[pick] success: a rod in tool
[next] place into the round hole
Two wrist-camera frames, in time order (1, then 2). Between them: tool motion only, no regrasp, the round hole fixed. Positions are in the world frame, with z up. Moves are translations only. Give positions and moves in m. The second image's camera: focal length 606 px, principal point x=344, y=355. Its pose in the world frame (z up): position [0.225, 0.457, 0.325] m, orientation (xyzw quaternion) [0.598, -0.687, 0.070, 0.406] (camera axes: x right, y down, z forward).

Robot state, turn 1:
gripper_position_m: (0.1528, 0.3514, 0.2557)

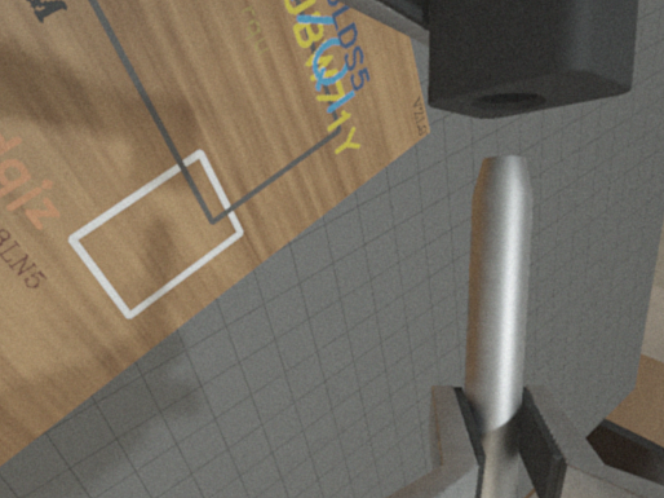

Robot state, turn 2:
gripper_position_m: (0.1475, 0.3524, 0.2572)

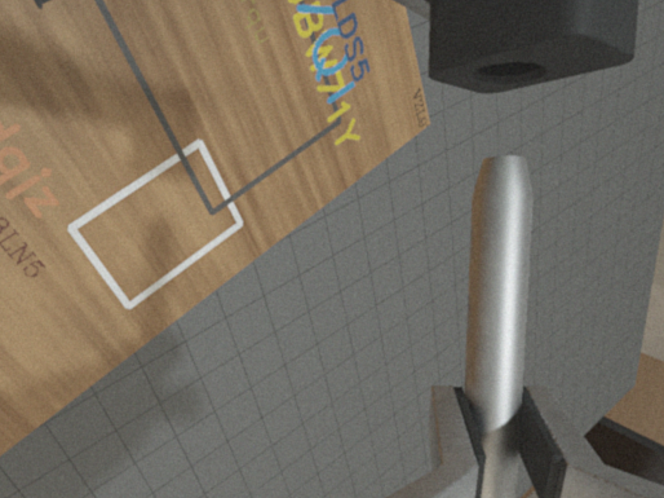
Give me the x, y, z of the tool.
(0.1475, 0.3524, 0.2572)
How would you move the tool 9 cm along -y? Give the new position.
(0.1475, 0.2624, 0.2572)
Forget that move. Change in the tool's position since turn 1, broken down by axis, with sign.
(-0.0053, 0.0010, 0.0015)
